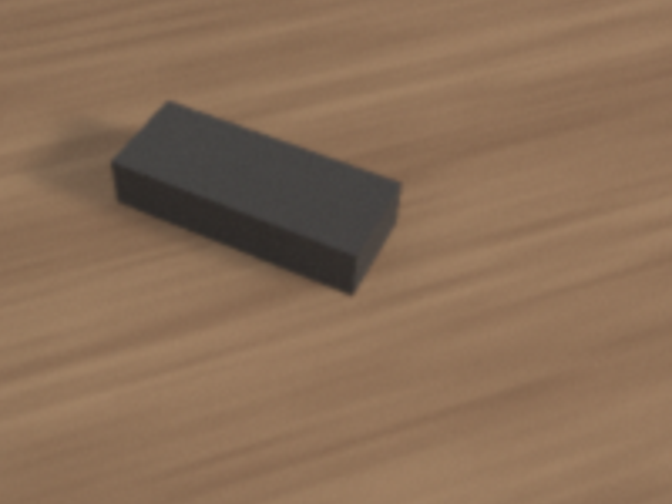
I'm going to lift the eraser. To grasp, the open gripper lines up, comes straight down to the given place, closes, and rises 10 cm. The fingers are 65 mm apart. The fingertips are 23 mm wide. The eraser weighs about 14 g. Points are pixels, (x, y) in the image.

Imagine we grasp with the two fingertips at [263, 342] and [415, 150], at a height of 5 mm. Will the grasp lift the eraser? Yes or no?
Yes
